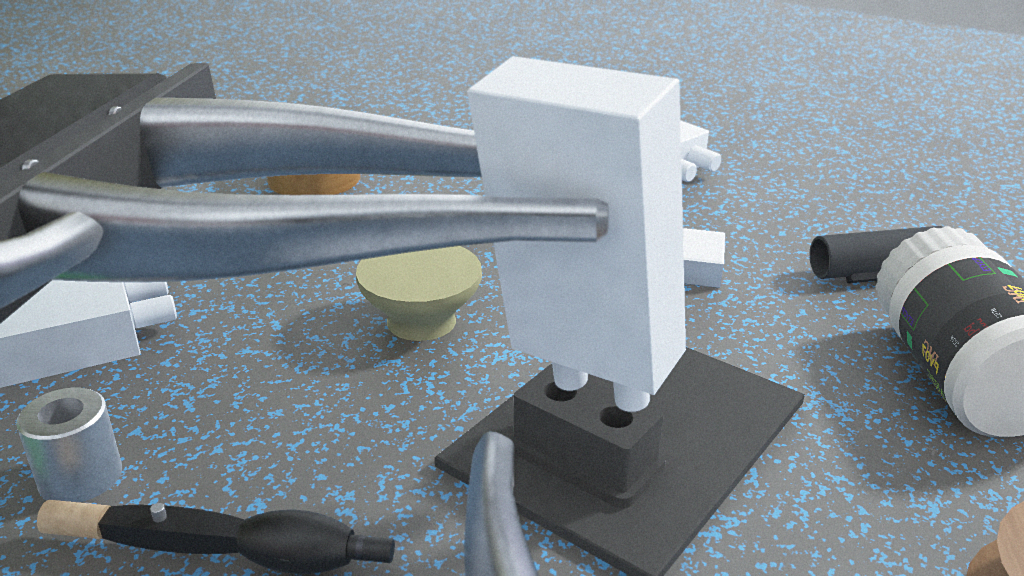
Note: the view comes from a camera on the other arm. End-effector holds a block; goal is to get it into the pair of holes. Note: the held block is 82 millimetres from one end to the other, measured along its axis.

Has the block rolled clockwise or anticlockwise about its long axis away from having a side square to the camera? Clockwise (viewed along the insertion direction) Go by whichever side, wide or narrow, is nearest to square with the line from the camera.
clockwise

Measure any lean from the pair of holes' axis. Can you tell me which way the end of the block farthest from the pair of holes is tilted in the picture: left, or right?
Left

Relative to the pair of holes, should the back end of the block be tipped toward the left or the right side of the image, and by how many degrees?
Toward the right side, 7 degrees

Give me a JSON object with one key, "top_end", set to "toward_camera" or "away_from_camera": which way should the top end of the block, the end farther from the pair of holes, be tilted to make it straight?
{"top_end": "away_from_camera"}

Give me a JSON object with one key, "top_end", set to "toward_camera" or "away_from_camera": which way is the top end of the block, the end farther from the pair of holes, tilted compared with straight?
{"top_end": "toward_camera"}

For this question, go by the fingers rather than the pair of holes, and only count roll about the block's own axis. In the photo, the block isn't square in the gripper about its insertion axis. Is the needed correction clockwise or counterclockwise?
Counterclockwise

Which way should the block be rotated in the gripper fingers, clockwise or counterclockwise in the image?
Counterclockwise

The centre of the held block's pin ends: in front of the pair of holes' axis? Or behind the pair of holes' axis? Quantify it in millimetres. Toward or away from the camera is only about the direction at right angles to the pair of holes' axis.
in front, 5.7 mm

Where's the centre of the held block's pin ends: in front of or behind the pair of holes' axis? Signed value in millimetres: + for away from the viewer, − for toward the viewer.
-5.7

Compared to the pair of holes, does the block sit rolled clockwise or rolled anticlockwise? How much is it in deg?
anticlockwise, 4°

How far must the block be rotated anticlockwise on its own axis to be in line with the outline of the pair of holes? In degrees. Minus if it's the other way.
-4

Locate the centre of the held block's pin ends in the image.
[601, 390]

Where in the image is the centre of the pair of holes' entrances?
[587, 403]

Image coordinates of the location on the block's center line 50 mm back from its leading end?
[584, 221]

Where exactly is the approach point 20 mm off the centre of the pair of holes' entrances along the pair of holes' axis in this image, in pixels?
[592, 339]

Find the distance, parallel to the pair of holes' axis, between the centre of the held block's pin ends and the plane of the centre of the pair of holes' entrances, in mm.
8.8 mm

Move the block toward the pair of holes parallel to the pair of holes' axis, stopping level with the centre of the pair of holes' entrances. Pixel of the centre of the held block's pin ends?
[599, 418]

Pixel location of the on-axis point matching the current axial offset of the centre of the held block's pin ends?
[589, 376]
